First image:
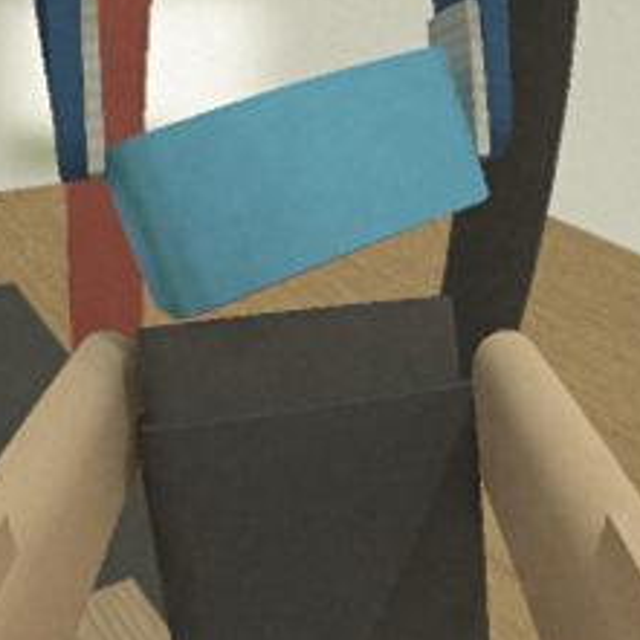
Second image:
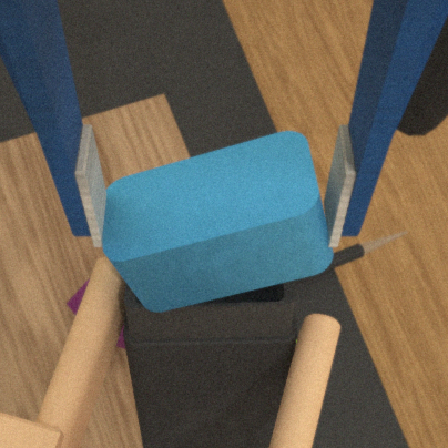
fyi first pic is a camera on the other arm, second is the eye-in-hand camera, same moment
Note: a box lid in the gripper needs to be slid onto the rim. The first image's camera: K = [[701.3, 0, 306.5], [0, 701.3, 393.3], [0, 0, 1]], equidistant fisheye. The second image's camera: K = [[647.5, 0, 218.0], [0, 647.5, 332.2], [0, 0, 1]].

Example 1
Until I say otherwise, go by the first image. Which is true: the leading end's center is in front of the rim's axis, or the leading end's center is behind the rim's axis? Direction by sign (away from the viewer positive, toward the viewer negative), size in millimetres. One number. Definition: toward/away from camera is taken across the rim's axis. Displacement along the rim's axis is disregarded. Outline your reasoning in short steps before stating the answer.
The first image: leading end at [321, 248], rim at [290, 312]
The second image: leading end at [231, 253], rim at [209, 279]
Let g be the gap along the axis, d the offset away from the first image's camera, and s the offset to the right in the first image
s ≈ 6.1 mm
In the first image it looks 9.8 mm out along the axis: 1.0 g - 0.03 d = 9.8
In the second image it looks 7.1 mm out along the axis: 0.71 g + 0.67 d - 0.2 s = 7.1
Solving: g = 9.9 mm, d = 2.0 mm
Final answer: 2.0

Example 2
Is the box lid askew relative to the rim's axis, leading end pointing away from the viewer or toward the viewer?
away

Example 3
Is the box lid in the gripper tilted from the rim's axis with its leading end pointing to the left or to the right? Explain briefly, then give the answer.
Leading end at [321, 248]
20 mm back along its center line: [280, 130]
If it were straight, that would be at [306, 130]
The difference has a component of 26.6 px to the left
At about 6.25 px/mm, that's 26.6 / 6.25 = 4.3 mm
Its tail end leans asin(4.3 / 20) = 12° that way, so its leading end points to the right
Final answer: right

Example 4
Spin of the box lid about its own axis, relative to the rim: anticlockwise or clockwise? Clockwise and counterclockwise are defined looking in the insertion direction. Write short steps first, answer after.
Across its leading end, its midline runs from [163, 314] to [456, 195]
Matched to the rim, that would run from [162, 313] to [460, 195]
So it's rolled about 2° anticlockwise
Final answer: anticlockwise

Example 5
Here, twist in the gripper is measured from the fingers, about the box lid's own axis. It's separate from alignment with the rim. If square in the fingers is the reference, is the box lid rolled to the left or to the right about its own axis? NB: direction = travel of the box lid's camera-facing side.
right
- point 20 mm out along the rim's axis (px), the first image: [276, 188]
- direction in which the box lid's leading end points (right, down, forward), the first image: [0.32, 0.88, 0.34]
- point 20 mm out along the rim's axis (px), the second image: [208, 226]
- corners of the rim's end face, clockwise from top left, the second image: [128, 256], [288, 253], [296, 304], [123, 308]
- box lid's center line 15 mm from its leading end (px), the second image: [216, 221]
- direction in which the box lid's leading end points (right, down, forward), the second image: [0.28, 0.47, 0.84]
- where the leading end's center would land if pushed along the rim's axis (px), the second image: [231, 278]
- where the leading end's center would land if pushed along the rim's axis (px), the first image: [328, 308]

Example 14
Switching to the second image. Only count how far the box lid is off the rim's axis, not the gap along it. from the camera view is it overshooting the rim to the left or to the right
to the right

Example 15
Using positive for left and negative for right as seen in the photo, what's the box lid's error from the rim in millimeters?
-6.4 mm

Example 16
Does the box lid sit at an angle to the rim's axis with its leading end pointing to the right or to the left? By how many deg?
16 deg right

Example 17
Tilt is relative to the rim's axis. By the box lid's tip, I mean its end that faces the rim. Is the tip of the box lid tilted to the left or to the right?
The tip is tilted to the right.

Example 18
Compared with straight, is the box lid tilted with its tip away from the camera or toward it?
It's tilted with its tip away from the camera.

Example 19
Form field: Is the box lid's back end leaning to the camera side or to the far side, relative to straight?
The back end leans 12° to the camera side.
